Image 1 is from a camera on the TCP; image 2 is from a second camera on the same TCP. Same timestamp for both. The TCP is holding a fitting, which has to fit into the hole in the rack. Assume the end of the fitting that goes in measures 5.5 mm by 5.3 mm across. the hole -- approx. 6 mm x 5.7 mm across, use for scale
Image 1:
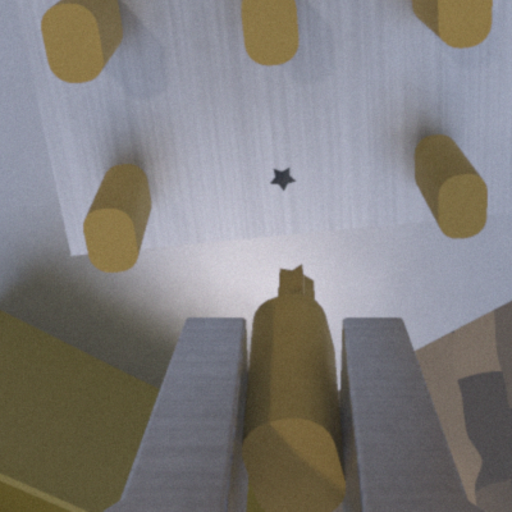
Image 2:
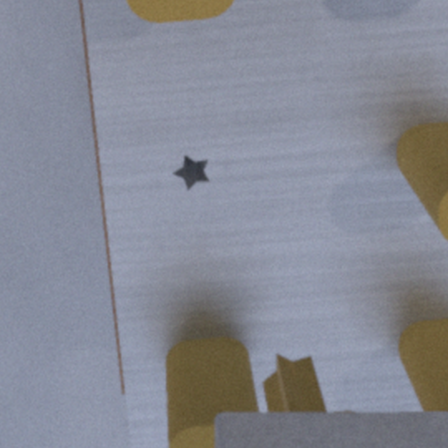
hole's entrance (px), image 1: [282, 178]
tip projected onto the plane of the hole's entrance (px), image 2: [239, 167]
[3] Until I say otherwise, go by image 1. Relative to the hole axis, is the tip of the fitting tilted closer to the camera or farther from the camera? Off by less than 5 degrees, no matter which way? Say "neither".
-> neither
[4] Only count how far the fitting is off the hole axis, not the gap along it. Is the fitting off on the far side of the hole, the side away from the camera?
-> No
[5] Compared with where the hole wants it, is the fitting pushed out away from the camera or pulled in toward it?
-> Pulled in
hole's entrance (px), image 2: [192, 172]
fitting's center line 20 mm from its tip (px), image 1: [294, 365]
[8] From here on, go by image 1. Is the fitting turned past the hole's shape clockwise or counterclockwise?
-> counterclockwise
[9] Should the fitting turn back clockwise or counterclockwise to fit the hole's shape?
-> clockwise
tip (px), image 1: [294, 278]
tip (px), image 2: [290, 375]
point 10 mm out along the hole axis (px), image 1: [284, 197]
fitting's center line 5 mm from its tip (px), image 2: [297, 403]
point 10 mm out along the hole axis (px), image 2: [195, 198]
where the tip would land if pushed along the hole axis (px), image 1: [279, 147]
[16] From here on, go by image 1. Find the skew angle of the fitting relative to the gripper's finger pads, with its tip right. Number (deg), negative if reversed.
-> 0
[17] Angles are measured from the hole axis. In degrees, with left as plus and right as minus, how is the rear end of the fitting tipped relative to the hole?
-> +4°
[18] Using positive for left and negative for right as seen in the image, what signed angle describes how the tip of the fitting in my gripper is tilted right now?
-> -4°
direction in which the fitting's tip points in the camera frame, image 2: [0.00, -0.24, 0.97]
